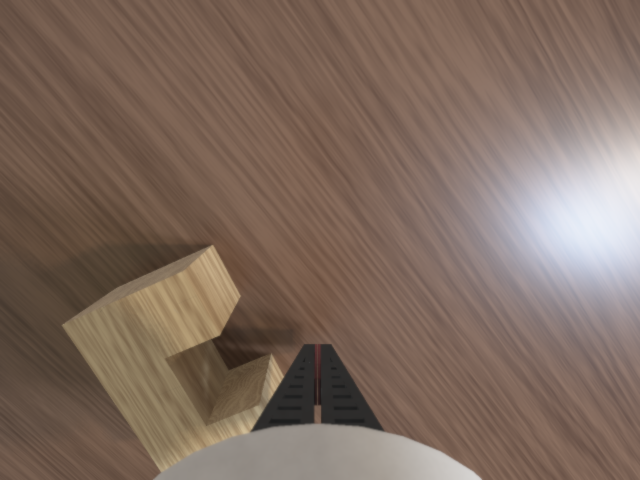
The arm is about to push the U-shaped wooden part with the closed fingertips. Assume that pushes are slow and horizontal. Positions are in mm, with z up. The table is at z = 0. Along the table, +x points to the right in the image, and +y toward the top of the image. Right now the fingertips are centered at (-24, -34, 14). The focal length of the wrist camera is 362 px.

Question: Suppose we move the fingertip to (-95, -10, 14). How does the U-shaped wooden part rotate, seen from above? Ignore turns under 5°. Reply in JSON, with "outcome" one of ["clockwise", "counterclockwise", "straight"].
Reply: {"outcome": "counterclockwise"}

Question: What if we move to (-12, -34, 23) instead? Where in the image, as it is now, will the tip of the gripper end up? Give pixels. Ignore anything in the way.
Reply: (348, 369)
